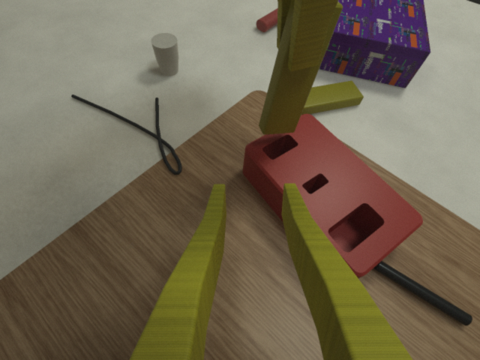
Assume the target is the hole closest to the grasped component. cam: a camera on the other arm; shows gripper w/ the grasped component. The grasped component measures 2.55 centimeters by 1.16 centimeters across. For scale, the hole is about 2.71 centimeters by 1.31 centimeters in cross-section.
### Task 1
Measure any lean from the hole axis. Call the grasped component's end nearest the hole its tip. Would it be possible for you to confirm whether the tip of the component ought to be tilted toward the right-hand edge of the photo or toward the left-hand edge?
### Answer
It ought to be tilted toward the right-hand edge.

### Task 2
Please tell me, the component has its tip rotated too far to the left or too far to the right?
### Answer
Too far to the left.

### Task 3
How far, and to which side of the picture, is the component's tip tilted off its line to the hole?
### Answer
3° to the left

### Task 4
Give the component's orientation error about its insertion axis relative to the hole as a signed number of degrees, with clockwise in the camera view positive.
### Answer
20°

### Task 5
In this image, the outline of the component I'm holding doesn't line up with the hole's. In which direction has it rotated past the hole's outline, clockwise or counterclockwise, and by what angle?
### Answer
Clockwise, 20°.

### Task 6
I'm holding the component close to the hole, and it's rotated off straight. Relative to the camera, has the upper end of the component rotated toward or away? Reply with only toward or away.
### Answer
away

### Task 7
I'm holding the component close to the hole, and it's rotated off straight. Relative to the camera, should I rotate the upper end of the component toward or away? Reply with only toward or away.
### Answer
toward

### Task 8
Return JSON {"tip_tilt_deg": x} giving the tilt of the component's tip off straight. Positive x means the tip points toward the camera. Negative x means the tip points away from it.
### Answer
{"tip_tilt_deg": 10}

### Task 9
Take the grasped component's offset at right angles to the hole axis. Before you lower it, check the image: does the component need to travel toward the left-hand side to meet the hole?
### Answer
No

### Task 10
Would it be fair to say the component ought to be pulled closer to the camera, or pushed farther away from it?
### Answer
pulled

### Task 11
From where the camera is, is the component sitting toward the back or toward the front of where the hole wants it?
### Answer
back
